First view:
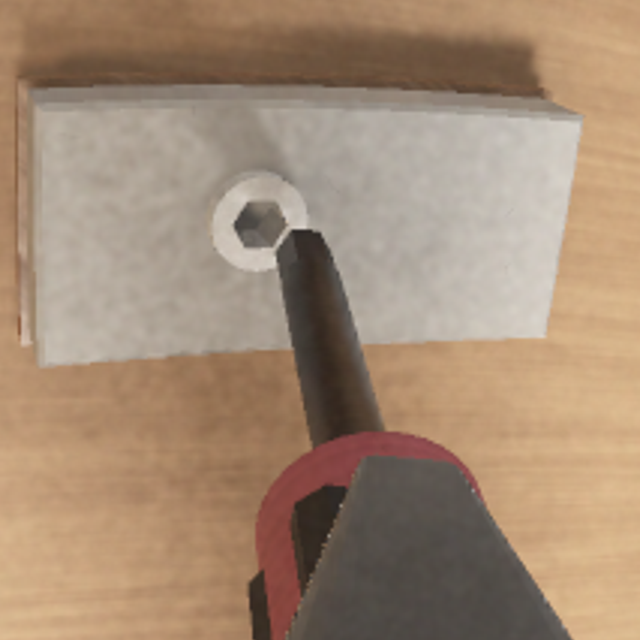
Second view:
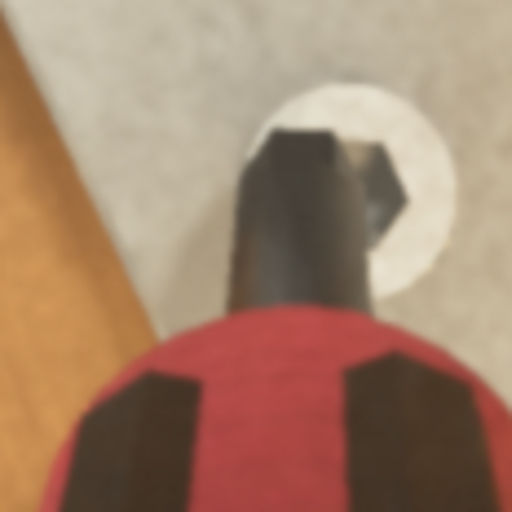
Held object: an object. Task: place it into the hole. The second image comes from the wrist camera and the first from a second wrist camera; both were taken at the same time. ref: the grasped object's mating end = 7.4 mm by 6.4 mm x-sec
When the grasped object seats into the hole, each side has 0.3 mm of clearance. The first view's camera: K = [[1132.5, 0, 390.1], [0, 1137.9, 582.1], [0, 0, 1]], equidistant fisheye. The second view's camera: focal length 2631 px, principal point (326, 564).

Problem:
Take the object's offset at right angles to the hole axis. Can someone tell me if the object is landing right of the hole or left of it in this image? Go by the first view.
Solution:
It's landing right of it.
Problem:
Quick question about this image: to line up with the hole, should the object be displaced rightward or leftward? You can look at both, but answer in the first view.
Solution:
It should be displaced leftward.
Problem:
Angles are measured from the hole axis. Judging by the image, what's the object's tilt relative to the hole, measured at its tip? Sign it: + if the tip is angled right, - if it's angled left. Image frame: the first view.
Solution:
12°
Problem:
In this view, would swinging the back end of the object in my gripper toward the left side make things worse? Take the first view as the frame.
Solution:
Yes
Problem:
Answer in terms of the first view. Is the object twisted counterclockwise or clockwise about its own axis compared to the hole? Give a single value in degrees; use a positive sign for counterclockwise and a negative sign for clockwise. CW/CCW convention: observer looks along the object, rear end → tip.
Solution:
1
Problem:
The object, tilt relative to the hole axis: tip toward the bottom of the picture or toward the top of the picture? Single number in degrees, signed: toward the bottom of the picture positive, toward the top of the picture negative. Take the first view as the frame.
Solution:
-5
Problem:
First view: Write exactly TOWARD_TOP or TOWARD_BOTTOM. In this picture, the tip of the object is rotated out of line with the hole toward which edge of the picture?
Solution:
TOWARD_TOP
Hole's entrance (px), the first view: (260, 224)
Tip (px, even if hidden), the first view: (303, 251)
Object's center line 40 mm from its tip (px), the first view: (342, 412)
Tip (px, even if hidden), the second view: (300, 179)
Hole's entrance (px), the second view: (348, 194)
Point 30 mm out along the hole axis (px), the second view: (253, 258)
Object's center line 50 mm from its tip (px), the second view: (298, 474)
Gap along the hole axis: 12.1 mm
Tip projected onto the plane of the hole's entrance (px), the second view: (335, 158)
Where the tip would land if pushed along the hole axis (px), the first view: (276, 225)
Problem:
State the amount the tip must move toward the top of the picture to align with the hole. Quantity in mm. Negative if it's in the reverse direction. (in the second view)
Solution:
-2.2
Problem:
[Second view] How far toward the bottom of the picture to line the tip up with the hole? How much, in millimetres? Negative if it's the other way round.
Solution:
2.2
